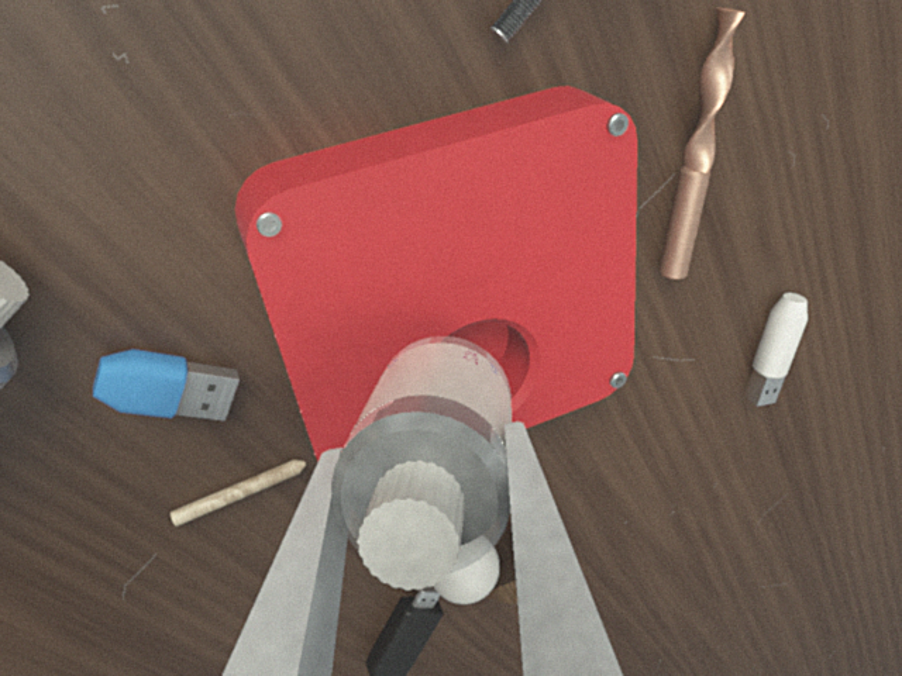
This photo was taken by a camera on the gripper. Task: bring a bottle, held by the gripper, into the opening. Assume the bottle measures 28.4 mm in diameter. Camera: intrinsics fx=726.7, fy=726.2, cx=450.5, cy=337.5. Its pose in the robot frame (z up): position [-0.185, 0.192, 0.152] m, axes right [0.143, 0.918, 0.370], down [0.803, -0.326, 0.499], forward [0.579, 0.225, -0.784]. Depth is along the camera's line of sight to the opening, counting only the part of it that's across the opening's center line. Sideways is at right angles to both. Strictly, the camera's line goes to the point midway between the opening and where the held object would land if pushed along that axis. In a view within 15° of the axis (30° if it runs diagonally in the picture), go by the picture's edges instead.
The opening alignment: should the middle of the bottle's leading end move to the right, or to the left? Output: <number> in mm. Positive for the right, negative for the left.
9.2

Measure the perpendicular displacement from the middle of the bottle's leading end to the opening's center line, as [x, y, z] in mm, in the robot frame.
[13.7, 14.5, 0.0]

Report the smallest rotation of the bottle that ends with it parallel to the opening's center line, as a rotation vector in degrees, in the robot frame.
[-23, 21, 0]

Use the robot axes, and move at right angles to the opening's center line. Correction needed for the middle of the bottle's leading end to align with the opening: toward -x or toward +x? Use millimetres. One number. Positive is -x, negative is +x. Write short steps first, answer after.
Move to the right ≈ 9.2 mm, along [-0.33, 0.95, 0.00]
Move further from the camera ≈ 17.7 mm, along [0.95, 0.33, 0.00]
x: 9.2 × -0.33 + 17.7 × 0.95 = 13.8 mm
Answer: -13.8

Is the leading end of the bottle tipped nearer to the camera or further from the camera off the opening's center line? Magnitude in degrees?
28° further

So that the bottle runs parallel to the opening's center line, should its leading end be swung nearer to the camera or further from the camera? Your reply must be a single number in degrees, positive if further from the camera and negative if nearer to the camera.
-28

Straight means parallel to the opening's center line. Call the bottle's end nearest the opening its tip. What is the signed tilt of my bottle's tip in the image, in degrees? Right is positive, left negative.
14°

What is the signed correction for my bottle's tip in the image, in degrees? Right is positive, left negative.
-14°

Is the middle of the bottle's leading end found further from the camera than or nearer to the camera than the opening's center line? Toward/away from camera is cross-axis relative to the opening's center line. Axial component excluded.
Nearer

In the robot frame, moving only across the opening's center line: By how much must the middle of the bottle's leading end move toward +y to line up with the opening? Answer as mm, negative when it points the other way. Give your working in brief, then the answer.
Move to the right ≈ 9.2 mm, along [-0.33, 0.95, 0.00]
Move further from the camera ≈ 17.7 mm, along [0.95, 0.33, 0.00]
y: 9.2 × 0.95 + 17.7 × 0.33 = 14.6 mm
Answer: 14.6

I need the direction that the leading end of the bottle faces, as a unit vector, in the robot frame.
[0.35, 0.37, -0.86]

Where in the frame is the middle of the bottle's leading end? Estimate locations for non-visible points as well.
[445, 397]

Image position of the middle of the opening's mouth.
[480, 378]

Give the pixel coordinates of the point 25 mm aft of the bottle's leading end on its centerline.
[433, 444]

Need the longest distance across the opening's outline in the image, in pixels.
120

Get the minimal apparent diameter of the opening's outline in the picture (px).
88

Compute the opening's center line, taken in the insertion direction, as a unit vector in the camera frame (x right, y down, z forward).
[-0.37, -0.50, 0.78]

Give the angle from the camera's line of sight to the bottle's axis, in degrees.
21

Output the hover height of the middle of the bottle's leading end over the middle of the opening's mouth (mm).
18.1

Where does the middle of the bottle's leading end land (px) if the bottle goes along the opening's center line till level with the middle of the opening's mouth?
[417, 353]

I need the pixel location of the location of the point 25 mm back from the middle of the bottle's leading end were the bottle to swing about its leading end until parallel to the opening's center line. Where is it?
[493, 471]
